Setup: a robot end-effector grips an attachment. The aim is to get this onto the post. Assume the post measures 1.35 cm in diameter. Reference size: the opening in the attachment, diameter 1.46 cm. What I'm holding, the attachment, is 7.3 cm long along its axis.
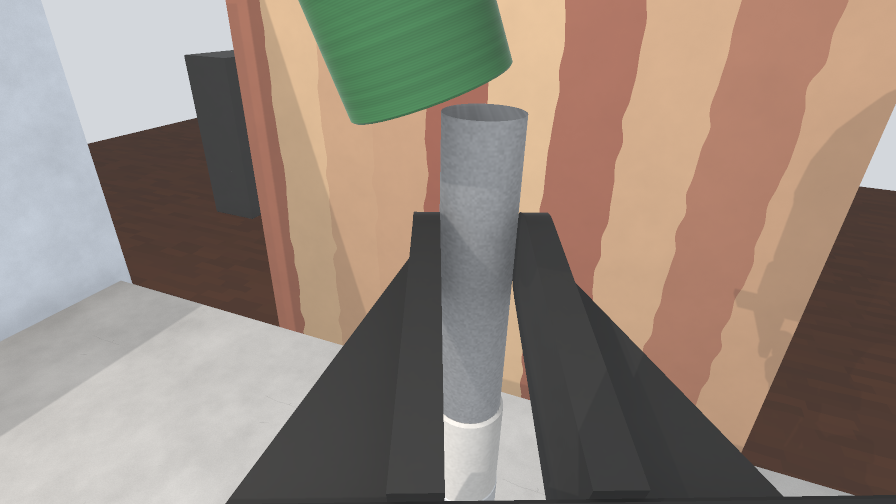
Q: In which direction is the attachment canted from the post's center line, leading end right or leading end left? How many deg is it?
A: 20.3° right
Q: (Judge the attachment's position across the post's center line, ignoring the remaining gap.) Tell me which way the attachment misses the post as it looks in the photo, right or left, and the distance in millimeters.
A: Left, 7.9 millimeters
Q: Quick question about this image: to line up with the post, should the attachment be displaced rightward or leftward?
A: It should be displaced rightward.
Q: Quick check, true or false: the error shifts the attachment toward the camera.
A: True
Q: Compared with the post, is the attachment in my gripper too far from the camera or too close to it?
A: It's too close to the camera.
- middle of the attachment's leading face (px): (430, 91)
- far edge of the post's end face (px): (482, 103)
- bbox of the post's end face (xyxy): [441, 103, 528, 121]
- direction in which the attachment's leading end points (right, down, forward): [0.33, 0.84, 0.44]
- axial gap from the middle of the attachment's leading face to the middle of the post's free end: 4.1 mm
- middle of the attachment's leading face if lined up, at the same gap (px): (486, 84)
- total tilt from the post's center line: 20.3°
